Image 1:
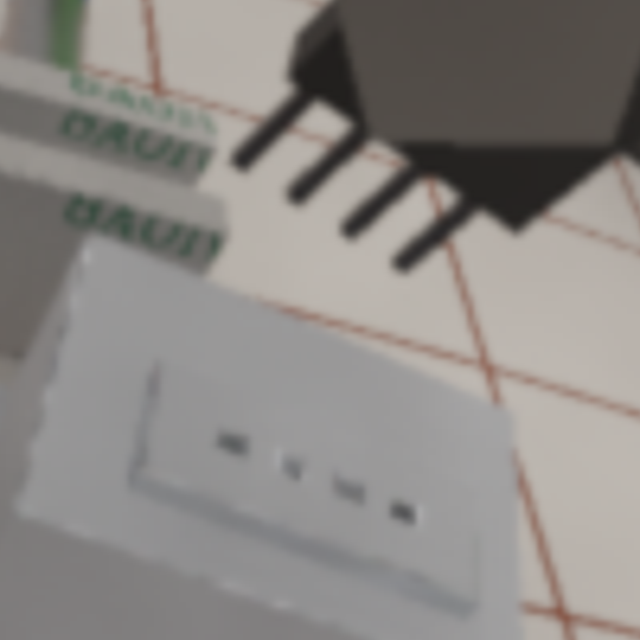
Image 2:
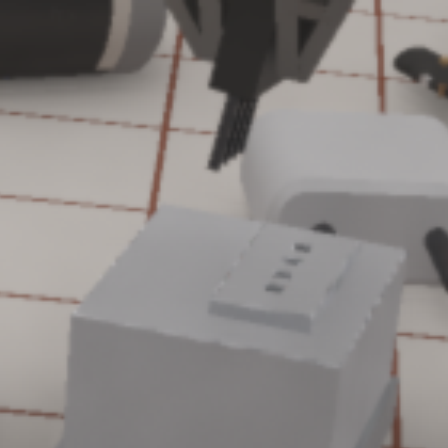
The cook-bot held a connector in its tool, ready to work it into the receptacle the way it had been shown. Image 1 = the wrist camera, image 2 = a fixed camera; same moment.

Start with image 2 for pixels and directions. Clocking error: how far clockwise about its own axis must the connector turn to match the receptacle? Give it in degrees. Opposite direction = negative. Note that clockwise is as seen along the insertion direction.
1
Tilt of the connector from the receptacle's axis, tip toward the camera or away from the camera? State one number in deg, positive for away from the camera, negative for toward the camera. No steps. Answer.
-9
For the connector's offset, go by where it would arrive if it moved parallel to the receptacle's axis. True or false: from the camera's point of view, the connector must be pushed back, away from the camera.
True
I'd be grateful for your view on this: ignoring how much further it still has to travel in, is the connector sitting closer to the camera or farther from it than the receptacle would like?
closer
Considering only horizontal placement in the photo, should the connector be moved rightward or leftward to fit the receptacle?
It should be moved rightward.
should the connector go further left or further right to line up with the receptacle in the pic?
further right
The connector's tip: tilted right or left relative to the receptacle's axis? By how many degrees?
Left, 10°
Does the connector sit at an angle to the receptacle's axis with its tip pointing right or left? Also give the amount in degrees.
Left, 10°
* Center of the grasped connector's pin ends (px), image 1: (319, 215)
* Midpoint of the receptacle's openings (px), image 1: (320, 476)
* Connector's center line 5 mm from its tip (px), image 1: (361, 176)
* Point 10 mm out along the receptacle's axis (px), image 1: (381, 388)
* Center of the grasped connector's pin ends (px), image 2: (225, 160)
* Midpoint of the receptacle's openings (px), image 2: (287, 267)
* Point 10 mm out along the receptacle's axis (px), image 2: (295, 197)
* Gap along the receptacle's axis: 17 mm
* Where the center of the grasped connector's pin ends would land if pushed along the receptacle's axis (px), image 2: (214, 281)
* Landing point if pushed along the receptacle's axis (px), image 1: (221, 372)
